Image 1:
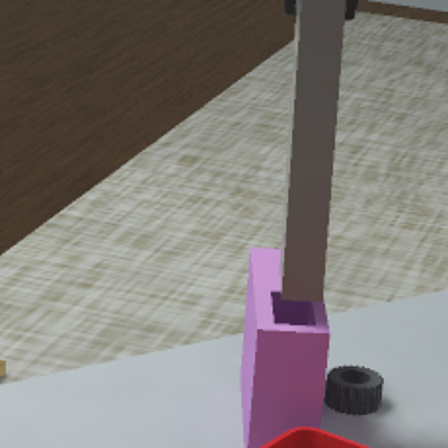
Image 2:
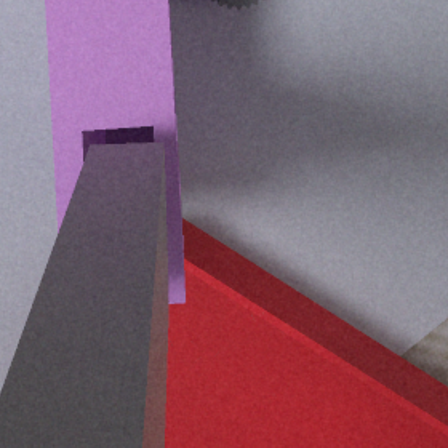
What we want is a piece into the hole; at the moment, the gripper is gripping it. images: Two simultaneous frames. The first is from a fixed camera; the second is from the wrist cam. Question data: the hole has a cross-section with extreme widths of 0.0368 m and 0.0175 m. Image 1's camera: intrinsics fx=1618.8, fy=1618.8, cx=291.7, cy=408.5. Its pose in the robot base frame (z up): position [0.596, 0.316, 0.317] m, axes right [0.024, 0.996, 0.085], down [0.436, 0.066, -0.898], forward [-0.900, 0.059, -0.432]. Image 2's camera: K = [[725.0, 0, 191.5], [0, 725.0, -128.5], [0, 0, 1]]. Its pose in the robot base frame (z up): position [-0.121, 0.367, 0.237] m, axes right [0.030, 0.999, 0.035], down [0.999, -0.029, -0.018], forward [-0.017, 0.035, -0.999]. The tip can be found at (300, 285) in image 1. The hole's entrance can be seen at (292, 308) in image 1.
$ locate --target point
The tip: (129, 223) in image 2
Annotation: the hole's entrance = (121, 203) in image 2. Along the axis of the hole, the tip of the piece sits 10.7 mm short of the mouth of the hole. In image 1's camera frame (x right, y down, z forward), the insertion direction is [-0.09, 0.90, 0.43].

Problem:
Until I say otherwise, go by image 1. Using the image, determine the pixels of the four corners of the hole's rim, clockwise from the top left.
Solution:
(270, 290), (310, 293), (316, 326), (274, 323)

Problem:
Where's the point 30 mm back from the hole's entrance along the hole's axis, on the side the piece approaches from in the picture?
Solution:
(298, 241)

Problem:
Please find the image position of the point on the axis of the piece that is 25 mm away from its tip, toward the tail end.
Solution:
(304, 229)

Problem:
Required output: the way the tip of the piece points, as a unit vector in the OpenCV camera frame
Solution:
[-0.06, 0.90, 0.43]

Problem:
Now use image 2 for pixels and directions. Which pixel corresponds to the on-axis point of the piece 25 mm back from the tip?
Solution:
(120, 281)

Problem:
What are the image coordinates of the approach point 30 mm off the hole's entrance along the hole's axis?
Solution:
(112, 268)

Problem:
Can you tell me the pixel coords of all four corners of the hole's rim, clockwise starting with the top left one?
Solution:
(81, 130), (153, 125), (162, 276), (90, 282)

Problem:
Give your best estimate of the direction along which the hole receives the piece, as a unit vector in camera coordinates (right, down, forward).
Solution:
[-0.03, 0.02, 1.00]

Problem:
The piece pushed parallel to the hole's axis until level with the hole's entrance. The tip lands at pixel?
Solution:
(131, 202)

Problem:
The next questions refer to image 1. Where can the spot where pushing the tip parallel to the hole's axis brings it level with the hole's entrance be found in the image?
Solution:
(298, 308)

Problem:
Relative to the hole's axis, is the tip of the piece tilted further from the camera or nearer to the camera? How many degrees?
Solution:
0°

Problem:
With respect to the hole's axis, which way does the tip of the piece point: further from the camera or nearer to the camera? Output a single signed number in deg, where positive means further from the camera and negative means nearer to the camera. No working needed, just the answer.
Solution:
0

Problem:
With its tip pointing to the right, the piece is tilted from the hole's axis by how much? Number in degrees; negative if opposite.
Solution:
1

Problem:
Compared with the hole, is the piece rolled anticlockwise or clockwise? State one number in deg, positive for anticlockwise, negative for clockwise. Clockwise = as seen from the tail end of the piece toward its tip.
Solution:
-2
